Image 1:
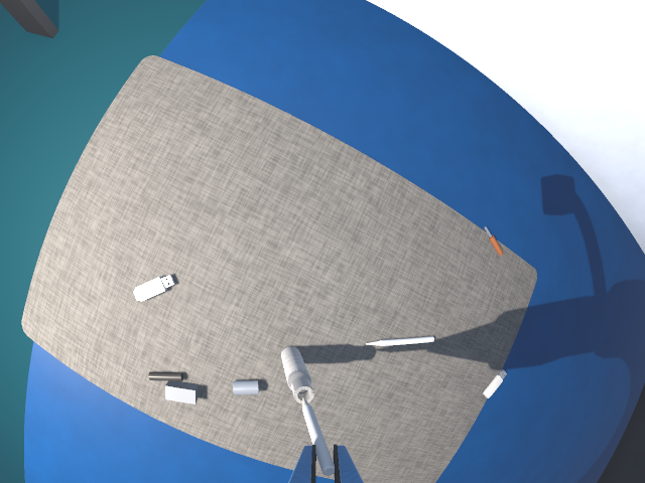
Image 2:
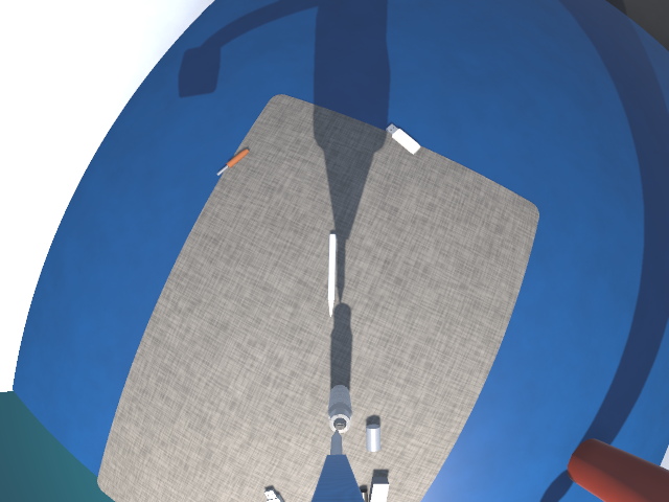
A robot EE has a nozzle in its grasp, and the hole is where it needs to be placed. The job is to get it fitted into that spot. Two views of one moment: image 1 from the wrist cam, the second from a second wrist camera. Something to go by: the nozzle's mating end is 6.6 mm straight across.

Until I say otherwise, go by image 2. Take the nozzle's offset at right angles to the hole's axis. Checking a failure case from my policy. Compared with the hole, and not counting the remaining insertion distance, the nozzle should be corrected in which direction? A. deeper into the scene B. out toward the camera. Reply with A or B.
B

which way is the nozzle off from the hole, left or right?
left
